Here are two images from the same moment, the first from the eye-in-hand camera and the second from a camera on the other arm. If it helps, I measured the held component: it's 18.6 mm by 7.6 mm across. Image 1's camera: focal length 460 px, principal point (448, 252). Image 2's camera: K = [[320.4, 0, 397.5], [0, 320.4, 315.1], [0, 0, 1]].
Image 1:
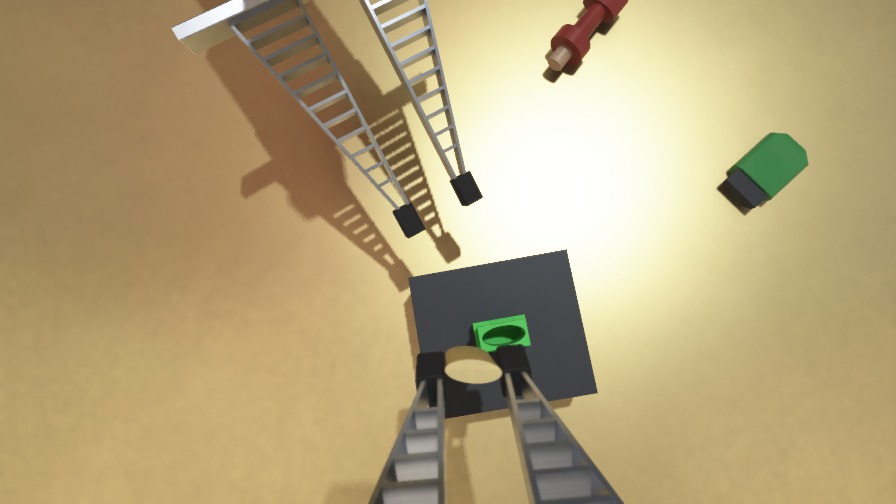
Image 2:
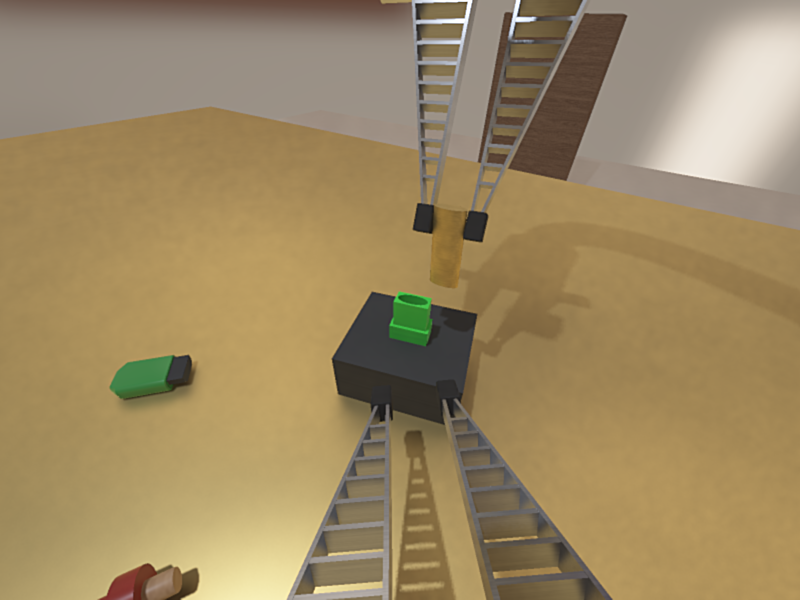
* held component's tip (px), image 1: (467, 354)
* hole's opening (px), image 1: (503, 335)
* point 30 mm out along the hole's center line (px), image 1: (508, 338)
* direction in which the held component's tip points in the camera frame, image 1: [0.00, 0.11, 0.99]
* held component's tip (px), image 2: (443, 283)
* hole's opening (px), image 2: (412, 299)
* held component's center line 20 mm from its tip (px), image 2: (446, 254)
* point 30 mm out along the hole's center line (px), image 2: (415, 260)
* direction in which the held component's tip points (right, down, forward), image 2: [0.01, 0.78, 0.63]
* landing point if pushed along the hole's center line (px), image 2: (440, 300)
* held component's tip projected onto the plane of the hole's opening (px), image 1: (468, 352)
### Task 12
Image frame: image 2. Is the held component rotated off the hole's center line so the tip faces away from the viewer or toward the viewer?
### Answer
toward
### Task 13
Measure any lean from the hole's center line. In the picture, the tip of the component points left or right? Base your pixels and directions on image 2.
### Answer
right
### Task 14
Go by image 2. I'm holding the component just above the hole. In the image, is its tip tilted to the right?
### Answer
Yes
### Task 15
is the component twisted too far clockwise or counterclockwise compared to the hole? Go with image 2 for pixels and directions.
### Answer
clockwise
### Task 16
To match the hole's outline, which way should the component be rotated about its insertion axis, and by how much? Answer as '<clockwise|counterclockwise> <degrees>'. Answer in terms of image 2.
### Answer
counterclockwise 13.5
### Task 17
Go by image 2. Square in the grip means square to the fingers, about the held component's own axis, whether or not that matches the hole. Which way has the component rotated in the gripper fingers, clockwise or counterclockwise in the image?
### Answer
Clockwise
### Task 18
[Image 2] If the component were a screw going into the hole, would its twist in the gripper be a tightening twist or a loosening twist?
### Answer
It would be a tightening twist of 8.7 degrees.
